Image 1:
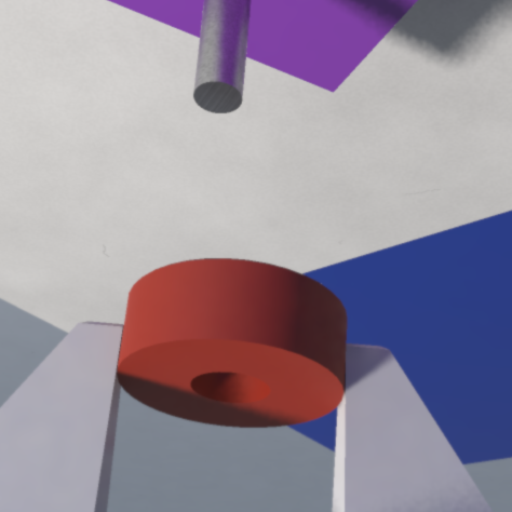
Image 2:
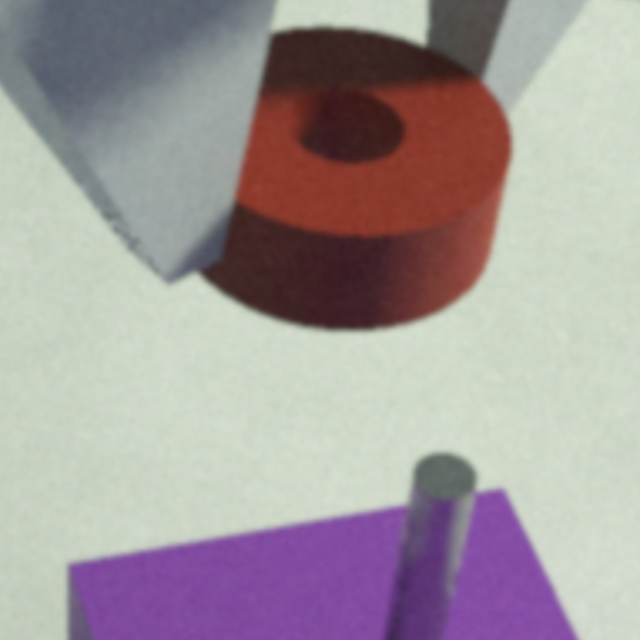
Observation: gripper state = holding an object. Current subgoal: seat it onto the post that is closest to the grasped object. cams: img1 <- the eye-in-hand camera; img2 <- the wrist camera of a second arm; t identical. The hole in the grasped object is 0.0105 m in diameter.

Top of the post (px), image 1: (217, 97)
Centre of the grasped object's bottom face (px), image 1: (237, 312)
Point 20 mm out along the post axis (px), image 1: (204, 230)
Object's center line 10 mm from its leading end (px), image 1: (231, 380)
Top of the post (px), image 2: (445, 475)
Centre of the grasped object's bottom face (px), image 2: (332, 225)
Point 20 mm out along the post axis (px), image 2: (476, 321)
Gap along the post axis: 23.4 mm
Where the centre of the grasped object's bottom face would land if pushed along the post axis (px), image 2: (308, 410)
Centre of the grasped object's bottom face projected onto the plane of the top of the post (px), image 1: (249, 167)
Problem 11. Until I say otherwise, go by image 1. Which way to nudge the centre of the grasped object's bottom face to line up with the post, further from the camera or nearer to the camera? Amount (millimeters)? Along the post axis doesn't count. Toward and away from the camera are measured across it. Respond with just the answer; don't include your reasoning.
Nearer, 14.7 mm
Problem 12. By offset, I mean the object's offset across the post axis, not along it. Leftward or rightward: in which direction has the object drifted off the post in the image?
Rightward
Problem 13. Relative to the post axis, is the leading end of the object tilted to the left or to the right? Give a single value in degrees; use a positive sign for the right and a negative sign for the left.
1
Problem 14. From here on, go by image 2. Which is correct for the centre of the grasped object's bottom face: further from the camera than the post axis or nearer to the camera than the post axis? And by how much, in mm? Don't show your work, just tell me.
Further, 6.1 mm
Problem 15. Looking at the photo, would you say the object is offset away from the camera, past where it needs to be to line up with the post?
Yes
